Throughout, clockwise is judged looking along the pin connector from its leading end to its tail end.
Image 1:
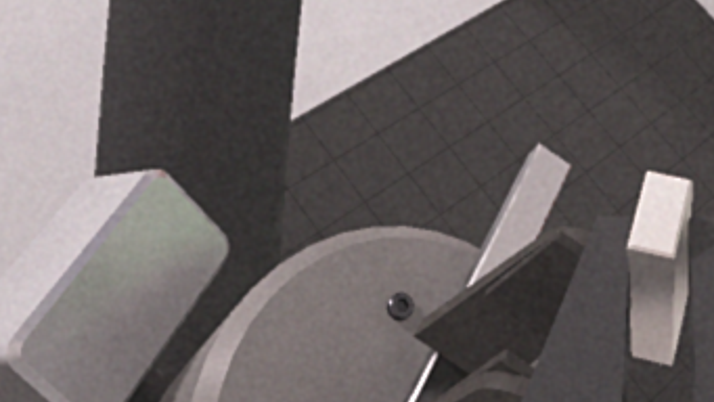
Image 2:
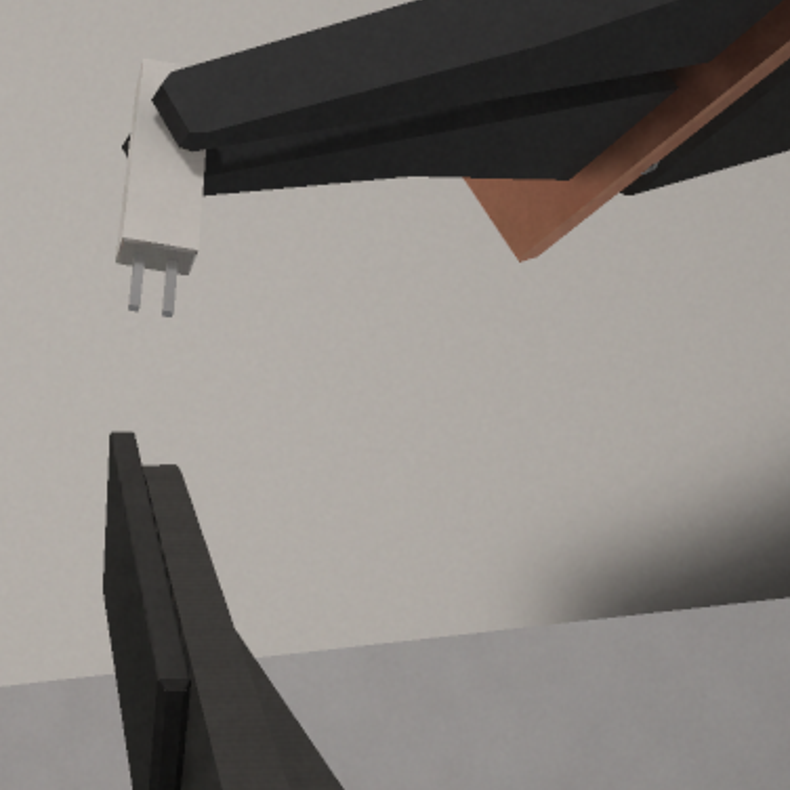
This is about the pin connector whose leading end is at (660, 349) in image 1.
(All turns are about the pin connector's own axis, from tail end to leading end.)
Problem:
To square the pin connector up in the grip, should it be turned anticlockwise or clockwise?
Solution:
clockwise
